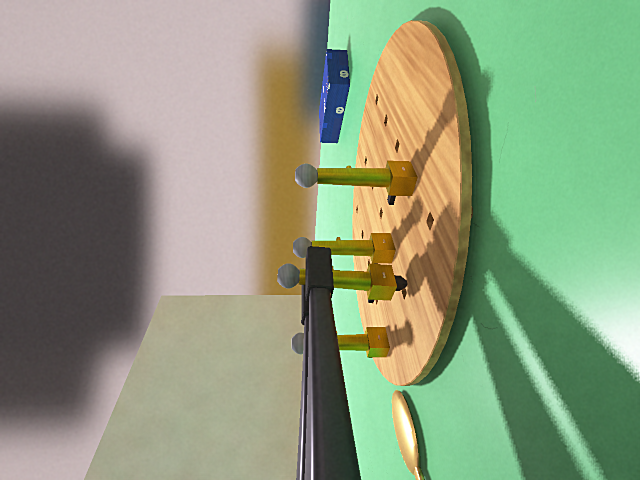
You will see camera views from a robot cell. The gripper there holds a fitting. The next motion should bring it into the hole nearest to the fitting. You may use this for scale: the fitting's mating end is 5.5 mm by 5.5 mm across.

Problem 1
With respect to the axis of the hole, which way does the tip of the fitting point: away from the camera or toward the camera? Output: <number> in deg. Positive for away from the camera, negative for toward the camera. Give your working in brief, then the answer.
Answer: If it were straight, the fitting would be seen about 71° from end-on
It's seen about 70° from end-on
Its back end leans 71 - 70 = 1° toward the camera, so its tip points away from the camera
Answer: 1
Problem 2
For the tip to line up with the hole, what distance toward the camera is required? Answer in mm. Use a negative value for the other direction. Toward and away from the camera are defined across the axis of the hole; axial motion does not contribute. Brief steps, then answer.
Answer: Tip at x=406, y=283, hole at x=404, y=292
Gap along the axis ≈ 0.3 mm
Pushed straight in, it lands at x=406, y=283
Its miss has a component of 3.0 px toward the camera
Scale that way ≈ 0.7 px/mm
Offset = 3.0 / 0.7 = 4.3 mm
Answer: -4.3
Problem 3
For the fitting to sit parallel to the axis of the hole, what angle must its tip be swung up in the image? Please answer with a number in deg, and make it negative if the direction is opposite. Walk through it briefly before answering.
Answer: Tip at x=406, y=283
50 mm back along its center line: x=299, y=276
If it were straight, that would be at x=298, y=283
The difference has a component of 7.1 px up in the image
At about 2.23 px/mm, that's 7.1 / 2.23 = 3.2 mm
Its back end leans asin(3.2 / 50) = 4° that way, so its tip points down in the image
Answer: 4
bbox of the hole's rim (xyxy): [401, 283, 407, 300]
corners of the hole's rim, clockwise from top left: x=404, y=283, x=407, y=292, x=404, y=300, x=401, y=291
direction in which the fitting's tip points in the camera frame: [0.99, 0.08, 0.11]
